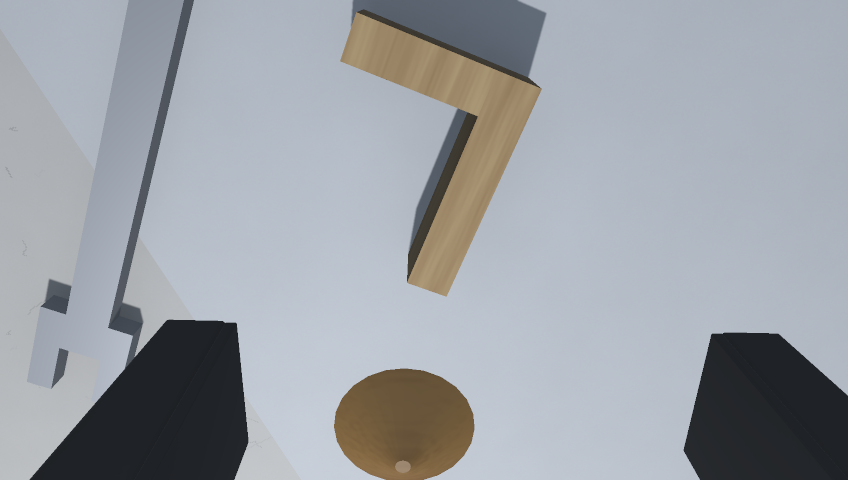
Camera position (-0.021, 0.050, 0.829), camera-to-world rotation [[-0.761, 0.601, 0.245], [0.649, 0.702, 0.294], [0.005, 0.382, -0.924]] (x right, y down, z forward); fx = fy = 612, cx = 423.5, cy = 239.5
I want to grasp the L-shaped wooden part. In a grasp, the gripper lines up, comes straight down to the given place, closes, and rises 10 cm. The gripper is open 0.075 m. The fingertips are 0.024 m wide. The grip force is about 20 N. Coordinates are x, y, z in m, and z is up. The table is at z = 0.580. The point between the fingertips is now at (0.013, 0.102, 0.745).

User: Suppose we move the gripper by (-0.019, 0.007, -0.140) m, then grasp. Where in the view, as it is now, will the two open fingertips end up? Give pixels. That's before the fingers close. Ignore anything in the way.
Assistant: (394, 143) and (594, 148)

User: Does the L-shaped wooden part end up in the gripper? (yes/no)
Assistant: yes

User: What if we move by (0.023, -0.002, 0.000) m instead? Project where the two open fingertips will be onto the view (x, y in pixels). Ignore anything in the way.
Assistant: (142, 450) and (574, 458)

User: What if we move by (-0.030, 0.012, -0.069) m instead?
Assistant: (425, 194) and (709, 202)

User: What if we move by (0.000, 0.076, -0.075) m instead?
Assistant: (486, 395) and (722, 400)

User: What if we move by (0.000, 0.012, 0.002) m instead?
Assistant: (294, 436) and (737, 444)

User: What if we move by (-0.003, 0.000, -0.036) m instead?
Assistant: (298, 276) and (640, 284)

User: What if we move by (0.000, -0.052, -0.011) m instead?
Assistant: (16, 132) and (497, 145)

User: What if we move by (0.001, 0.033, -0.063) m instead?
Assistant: (391, 323) and (660, 329)

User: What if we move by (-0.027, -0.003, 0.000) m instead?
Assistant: (347, 275) and (833, 286)
